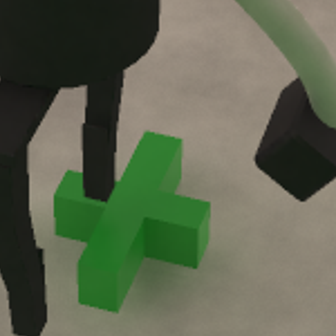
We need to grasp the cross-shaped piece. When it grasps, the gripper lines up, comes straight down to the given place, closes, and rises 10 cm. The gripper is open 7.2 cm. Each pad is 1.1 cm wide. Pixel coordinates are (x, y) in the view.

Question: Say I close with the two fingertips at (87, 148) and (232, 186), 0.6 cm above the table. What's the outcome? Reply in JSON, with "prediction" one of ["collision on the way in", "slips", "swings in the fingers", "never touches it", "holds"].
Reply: {"prediction": "holds"}
